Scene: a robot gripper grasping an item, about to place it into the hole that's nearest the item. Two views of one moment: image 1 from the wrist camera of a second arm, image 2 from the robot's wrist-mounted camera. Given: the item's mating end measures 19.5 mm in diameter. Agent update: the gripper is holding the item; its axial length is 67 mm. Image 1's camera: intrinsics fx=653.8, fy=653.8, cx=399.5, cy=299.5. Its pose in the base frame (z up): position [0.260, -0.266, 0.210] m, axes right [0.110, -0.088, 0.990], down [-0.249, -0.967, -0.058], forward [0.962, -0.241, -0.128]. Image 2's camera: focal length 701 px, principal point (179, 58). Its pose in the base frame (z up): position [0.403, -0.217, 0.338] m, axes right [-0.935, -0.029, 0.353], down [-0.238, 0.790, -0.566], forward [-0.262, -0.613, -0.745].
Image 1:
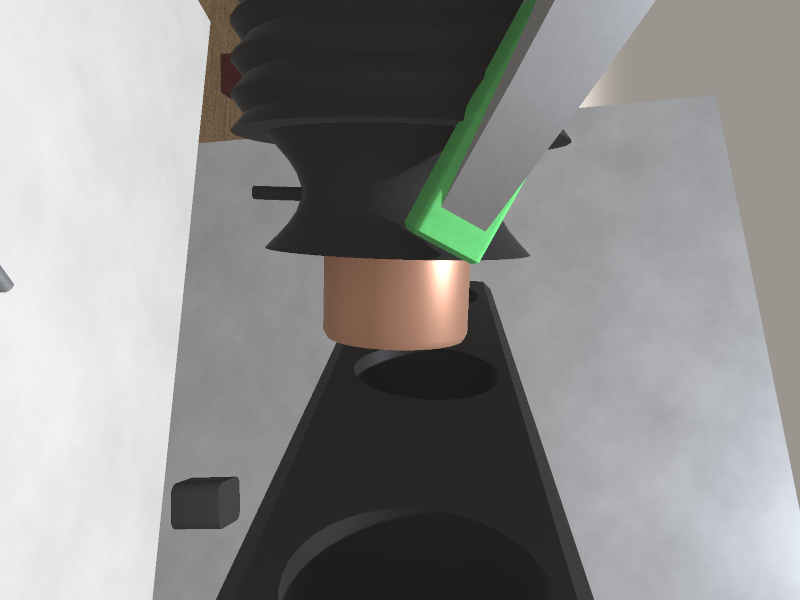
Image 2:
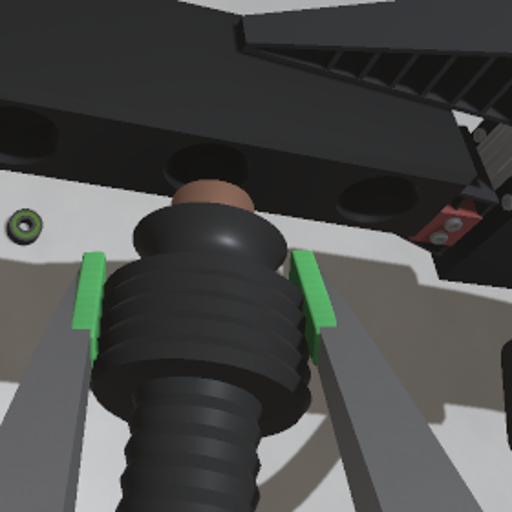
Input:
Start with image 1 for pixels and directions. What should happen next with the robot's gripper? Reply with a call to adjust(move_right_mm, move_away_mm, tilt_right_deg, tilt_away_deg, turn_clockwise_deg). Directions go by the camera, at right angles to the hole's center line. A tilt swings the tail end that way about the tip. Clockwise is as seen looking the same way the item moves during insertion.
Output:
adjust(4.7, 2.6, 1, -7, 0)
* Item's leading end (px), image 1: (395, 335)
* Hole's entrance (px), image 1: (426, 370)
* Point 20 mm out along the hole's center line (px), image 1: (435, 230)
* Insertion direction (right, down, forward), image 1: [-0.05, 0.97, 0.26]
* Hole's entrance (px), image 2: (207, 170)
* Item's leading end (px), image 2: (212, 203)
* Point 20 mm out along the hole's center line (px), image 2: (211, 245)
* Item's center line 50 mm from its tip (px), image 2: (194, 429)
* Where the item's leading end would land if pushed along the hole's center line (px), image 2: (211, 183)
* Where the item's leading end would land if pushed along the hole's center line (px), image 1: (393, 375)
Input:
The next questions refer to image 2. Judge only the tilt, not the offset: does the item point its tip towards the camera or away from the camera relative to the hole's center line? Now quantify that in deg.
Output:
Away, 1.3°
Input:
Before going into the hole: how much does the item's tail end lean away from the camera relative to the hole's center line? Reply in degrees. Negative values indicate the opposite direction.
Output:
-1.3
